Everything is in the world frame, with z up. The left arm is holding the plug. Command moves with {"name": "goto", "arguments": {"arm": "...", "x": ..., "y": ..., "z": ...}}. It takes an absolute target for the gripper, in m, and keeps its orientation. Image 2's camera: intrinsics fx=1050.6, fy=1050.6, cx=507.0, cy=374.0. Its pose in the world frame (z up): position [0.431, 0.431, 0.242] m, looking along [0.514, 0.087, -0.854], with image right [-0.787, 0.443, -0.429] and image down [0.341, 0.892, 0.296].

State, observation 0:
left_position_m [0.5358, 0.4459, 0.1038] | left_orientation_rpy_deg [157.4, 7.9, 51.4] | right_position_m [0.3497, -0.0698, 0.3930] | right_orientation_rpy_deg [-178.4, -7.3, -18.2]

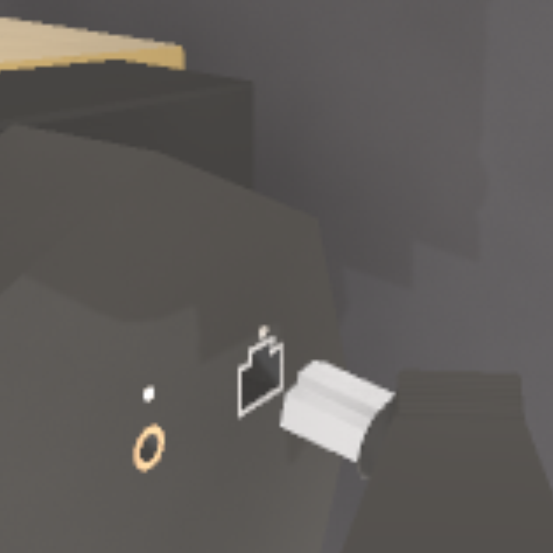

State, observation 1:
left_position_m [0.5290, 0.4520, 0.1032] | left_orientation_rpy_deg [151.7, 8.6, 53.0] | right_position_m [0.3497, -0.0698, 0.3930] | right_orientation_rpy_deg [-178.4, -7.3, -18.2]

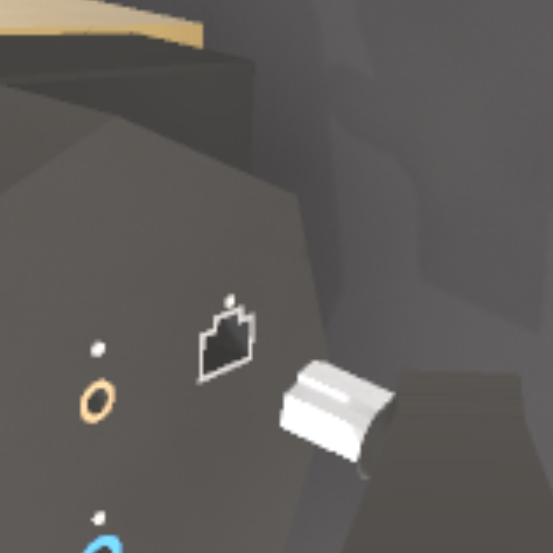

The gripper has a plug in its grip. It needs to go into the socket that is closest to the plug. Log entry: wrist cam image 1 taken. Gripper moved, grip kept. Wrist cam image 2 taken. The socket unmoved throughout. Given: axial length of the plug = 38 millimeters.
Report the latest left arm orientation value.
[151.7, 8.6, 53.0]
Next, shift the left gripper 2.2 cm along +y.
{"name": "goto", "arguments": {"arm": "left", "x": 0.5290, "y": 0.4740, "z": 0.1032}}
